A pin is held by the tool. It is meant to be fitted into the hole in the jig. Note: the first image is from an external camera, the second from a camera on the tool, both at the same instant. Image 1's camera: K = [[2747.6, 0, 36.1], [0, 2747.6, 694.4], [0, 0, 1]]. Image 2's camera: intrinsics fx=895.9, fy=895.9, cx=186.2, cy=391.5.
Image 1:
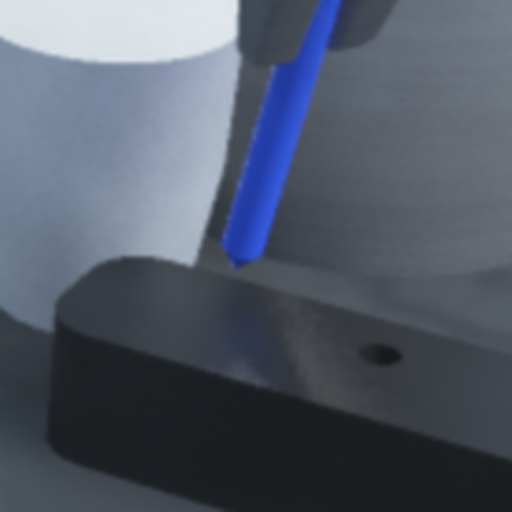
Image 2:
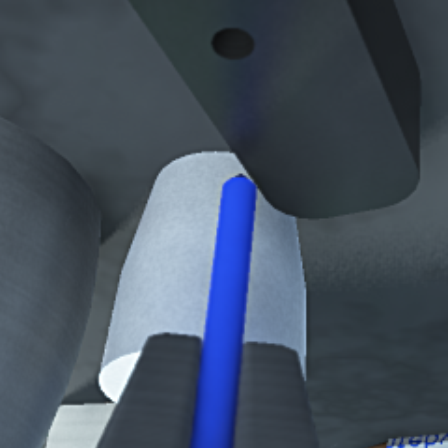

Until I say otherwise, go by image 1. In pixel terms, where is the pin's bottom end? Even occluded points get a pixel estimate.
[236, 265]
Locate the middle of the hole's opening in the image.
[379, 354]
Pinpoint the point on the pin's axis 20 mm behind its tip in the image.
[276, 132]
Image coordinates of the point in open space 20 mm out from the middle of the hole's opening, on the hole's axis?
[402, 198]
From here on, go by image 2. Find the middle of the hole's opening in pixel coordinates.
[232, 44]
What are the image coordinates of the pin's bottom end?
[240, 176]
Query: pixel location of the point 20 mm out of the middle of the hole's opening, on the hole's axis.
[217, 182]
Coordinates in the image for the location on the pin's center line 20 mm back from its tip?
[229, 278]
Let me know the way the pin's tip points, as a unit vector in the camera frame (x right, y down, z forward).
[0.11, -0.81, 0.58]
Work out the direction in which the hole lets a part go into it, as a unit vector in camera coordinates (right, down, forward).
[0.11, -0.92, 0.38]
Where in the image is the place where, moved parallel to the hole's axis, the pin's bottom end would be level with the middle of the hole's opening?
[241, 168]
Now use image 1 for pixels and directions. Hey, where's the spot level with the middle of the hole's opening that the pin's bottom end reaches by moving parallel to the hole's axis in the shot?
[234, 276]
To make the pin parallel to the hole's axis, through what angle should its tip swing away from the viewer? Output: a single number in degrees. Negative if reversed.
-10
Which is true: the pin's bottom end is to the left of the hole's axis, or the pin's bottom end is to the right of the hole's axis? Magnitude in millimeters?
18 mm left
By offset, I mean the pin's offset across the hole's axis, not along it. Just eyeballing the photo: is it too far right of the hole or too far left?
It's too far left.
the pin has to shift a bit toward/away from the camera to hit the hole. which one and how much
toward, 16 mm
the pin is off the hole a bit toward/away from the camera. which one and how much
away, 16 mm
